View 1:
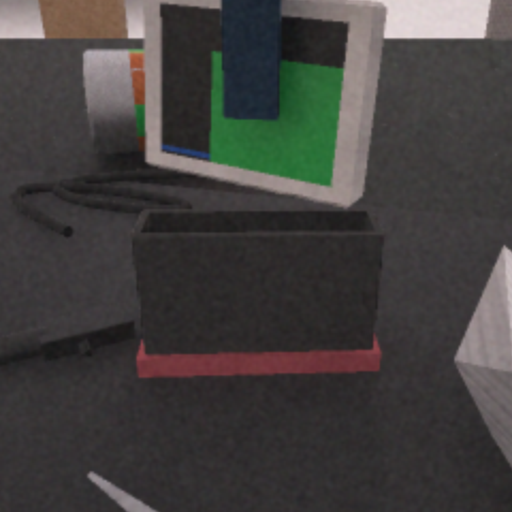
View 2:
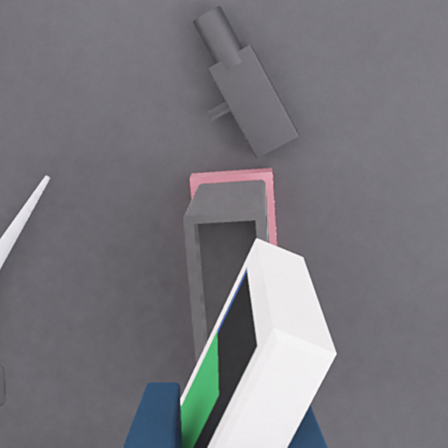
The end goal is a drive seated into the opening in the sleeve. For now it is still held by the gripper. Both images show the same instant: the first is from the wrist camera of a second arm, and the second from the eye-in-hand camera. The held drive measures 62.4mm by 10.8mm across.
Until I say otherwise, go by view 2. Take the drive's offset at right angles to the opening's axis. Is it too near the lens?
Yes
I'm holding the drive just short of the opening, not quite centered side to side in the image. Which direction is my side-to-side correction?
Rightward.
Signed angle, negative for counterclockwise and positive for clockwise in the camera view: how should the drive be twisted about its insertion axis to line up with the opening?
-28°
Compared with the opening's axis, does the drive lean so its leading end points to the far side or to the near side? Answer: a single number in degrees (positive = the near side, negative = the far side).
3
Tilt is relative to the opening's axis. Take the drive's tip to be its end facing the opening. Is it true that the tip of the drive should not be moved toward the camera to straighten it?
Yes
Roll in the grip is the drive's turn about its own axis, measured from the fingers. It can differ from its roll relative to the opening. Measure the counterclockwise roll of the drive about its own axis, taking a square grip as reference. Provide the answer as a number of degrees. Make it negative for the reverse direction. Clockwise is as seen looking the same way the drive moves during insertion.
-25
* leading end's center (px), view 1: [250, 182]
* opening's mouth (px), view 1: [259, 221]
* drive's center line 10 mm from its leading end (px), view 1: [252, 146]
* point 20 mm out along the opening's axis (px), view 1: [259, 155]
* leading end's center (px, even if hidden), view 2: [221, 366]
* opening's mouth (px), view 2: [234, 354]
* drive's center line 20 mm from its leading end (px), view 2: [222, 411]
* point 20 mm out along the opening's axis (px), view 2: [231, 389]
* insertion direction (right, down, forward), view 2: [0.15, -0.21, 0.97]
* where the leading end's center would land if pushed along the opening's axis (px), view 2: [224, 344]
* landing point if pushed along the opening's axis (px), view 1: [250, 224]
